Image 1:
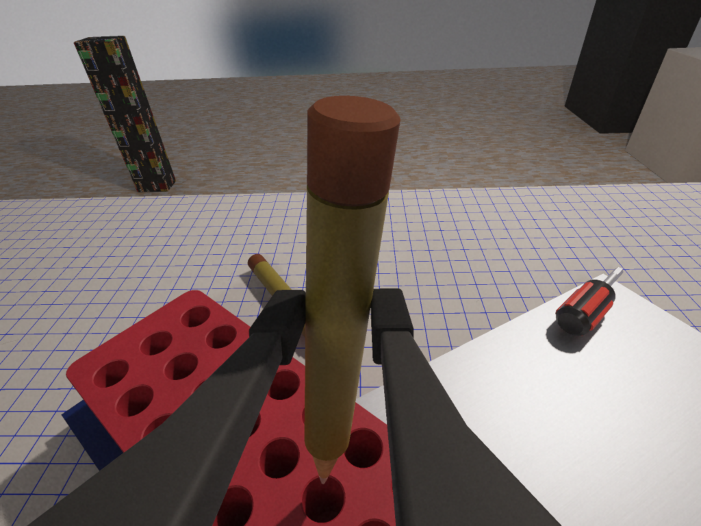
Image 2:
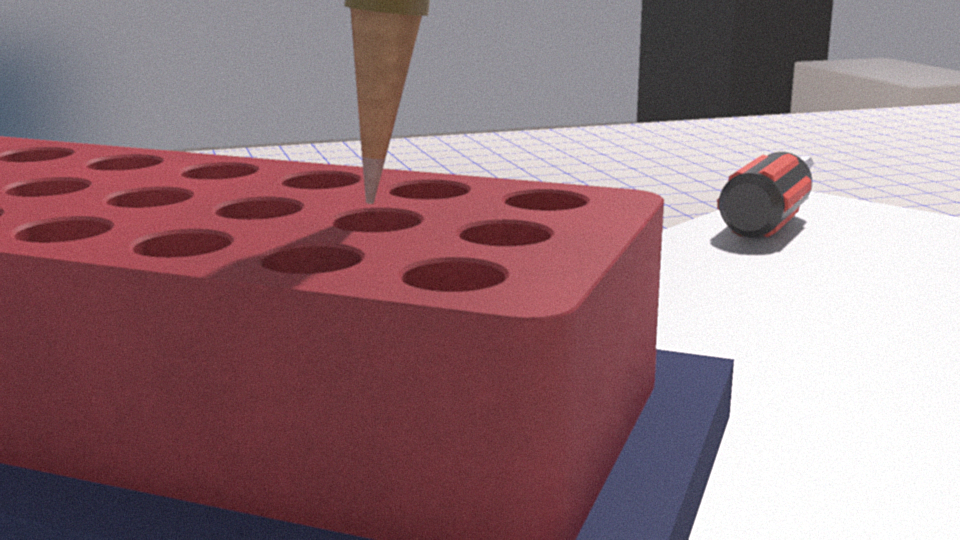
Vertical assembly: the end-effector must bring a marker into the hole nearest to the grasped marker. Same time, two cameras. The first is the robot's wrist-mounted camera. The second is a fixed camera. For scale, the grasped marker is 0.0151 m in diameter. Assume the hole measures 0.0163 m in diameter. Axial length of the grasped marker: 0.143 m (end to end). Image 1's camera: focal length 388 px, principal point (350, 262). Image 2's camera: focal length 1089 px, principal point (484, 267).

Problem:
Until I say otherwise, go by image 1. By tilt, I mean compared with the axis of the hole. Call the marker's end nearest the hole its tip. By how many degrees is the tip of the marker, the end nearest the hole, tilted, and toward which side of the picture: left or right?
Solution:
6.5° to the left
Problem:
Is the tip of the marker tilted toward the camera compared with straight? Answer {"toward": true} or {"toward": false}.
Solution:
{"toward": false}
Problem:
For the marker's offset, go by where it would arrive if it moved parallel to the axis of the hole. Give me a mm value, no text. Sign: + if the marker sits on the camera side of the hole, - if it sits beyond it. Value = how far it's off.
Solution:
-4.9
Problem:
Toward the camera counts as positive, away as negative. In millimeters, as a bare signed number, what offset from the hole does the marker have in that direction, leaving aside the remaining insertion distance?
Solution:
-4.9
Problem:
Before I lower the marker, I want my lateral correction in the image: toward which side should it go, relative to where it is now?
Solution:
The left.
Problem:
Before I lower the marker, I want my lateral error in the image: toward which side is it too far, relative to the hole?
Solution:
The right.
